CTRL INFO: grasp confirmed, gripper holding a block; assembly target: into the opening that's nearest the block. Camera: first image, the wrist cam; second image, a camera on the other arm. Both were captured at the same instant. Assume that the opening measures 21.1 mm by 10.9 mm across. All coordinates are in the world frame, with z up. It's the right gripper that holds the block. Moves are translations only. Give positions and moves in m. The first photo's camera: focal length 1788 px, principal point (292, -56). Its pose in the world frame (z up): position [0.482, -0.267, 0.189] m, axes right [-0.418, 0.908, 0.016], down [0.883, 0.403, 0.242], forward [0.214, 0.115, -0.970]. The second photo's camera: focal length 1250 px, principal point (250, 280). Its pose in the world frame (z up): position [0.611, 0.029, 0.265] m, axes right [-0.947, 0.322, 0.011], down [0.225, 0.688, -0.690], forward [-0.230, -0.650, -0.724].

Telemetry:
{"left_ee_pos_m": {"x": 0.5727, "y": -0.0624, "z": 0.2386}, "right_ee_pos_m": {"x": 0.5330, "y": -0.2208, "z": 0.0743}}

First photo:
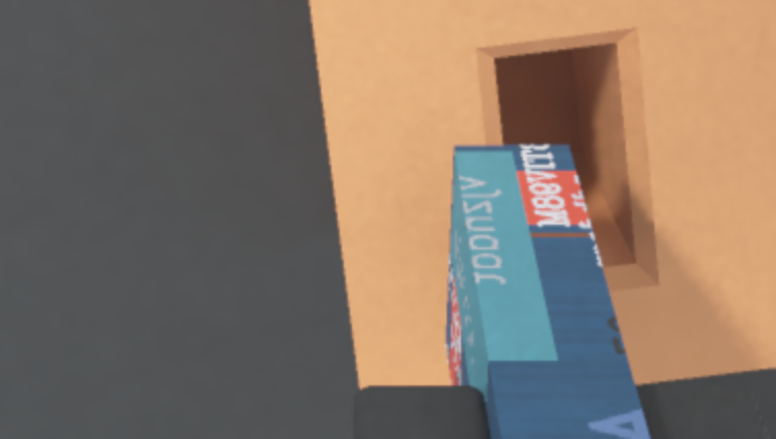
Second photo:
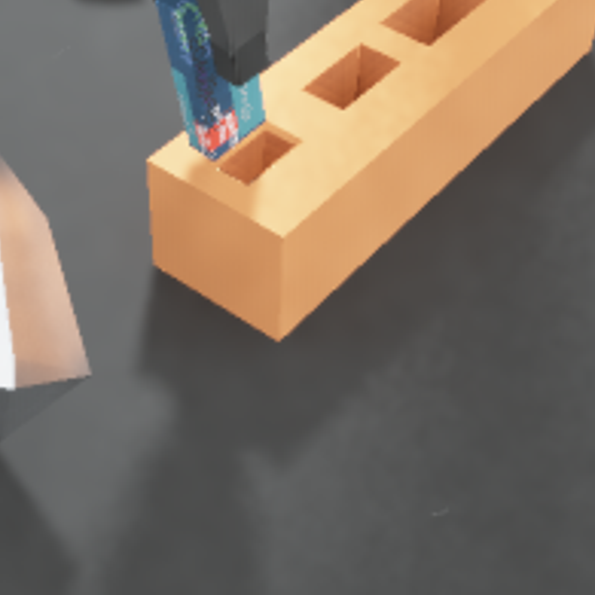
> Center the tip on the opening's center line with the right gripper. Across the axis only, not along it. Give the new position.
{"x": 0.5260, "y": -0.2172, "z": 0.0743}
